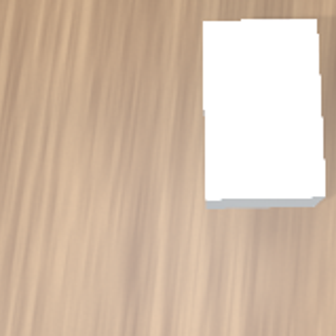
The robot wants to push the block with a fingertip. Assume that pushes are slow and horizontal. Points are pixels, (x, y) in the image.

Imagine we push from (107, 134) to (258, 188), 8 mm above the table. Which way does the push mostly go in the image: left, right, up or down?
right

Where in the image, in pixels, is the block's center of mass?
(260, 116)

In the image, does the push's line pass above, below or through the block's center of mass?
Below it

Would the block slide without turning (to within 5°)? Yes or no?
No
